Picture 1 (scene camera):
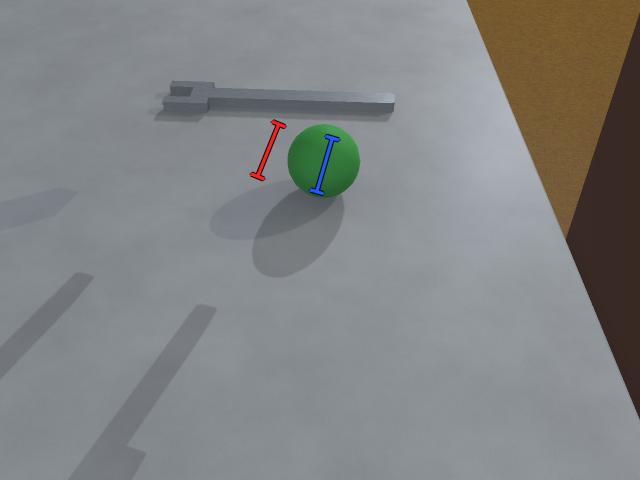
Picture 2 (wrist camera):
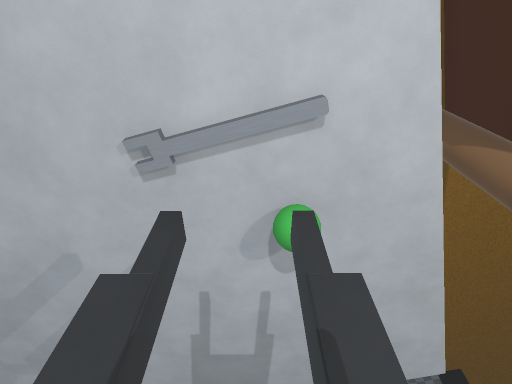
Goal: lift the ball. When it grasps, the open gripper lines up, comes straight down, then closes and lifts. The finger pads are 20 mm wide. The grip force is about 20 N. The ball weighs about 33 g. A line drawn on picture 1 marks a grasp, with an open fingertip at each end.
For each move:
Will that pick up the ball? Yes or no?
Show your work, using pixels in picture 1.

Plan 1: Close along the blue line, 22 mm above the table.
Open fingertips: (316, 191) and (332, 138)
Way in: clear.
The fingers overlap it by 25 mm from their tips.
Width at the pads: 46 mm
Once gripped, the pads press on it head-on.
Weight: about 33 g
Center of mass: (323, 161), 1 mm horizontally from the middle of where it's gripped
The pads can hold that.
Answer: Yes
